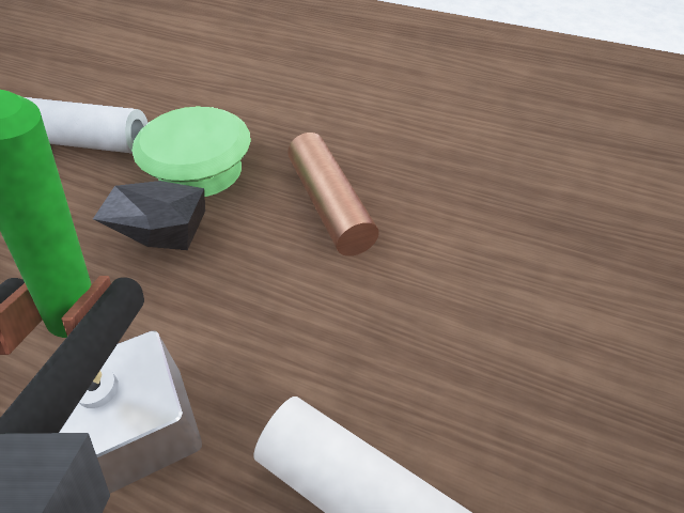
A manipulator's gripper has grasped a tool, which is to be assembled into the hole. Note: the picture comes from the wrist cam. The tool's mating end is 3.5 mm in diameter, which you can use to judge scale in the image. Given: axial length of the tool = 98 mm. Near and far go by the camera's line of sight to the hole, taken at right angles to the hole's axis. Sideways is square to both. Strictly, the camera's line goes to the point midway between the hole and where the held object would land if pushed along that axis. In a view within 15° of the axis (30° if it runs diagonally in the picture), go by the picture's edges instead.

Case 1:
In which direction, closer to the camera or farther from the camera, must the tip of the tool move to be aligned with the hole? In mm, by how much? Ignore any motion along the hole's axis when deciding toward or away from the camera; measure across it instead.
farther, 4.4 mm
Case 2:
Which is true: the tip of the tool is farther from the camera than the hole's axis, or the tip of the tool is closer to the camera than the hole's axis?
closer
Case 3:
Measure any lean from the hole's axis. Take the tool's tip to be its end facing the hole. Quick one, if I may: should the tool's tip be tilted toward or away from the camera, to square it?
Toward
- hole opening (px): (93, 384)
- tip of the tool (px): (98, 383)
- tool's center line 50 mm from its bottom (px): (62, 290)
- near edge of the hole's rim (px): (97, 388)
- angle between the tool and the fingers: 68 degrees
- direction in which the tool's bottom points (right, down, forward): [-0.23, 0.62, 0.75]
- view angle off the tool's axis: 27 degrees
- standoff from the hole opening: 5.2 mm
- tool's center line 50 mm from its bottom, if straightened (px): (10, 285)
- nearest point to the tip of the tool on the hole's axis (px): (86, 377)
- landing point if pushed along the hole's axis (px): (104, 390)
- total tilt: 13 degrees
